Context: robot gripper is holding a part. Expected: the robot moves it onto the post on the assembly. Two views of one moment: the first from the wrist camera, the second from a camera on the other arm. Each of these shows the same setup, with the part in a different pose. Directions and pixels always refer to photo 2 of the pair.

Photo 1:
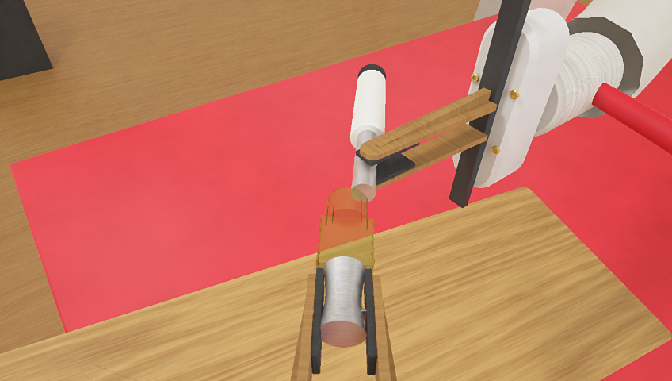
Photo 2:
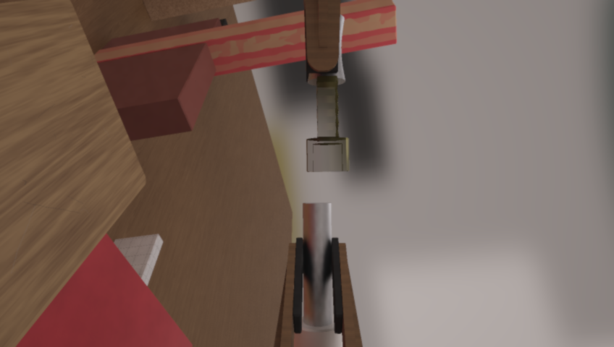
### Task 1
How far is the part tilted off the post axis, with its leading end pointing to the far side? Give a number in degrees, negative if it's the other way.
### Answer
+2.7
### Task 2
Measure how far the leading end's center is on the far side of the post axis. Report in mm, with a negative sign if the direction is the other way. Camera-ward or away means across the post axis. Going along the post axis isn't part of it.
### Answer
+6.0

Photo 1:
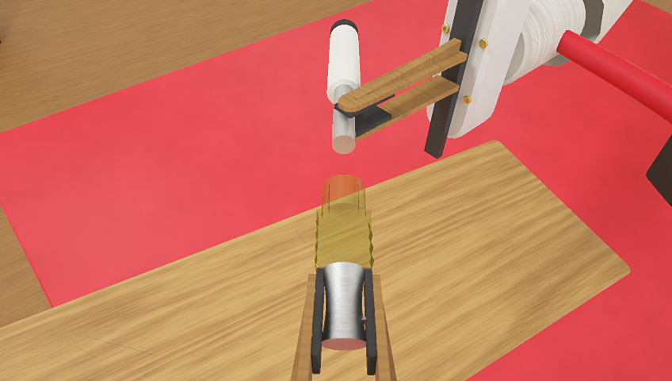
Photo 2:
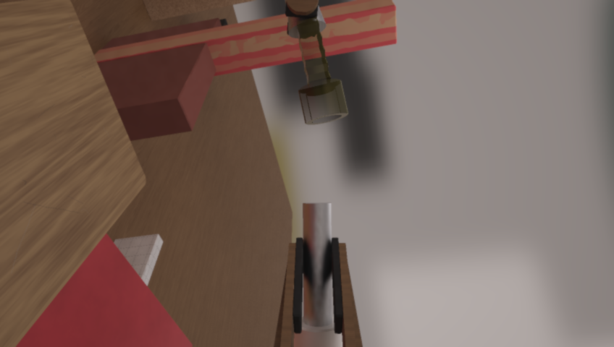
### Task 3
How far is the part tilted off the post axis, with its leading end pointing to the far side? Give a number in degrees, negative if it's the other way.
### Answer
+1.0

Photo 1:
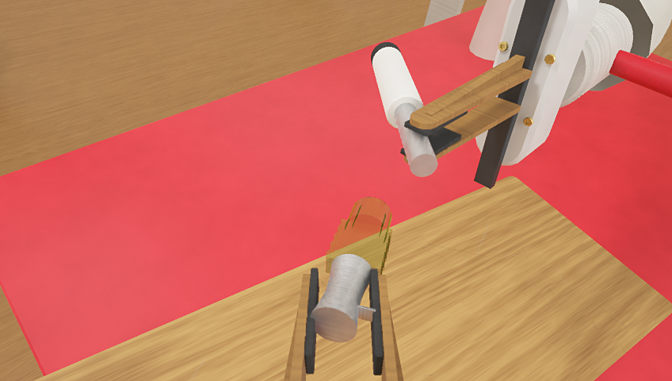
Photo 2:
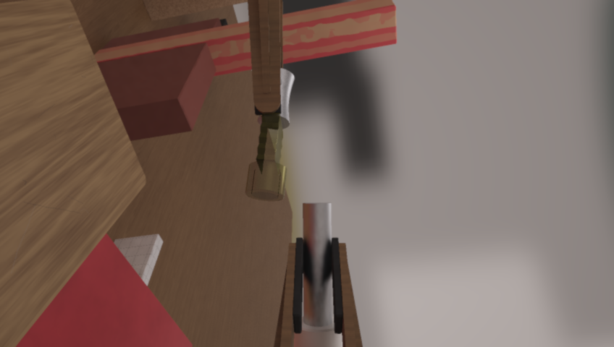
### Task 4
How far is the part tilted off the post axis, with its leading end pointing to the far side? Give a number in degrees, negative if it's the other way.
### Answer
-17.0
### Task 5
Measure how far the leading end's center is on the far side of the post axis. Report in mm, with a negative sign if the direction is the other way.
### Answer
+19.5
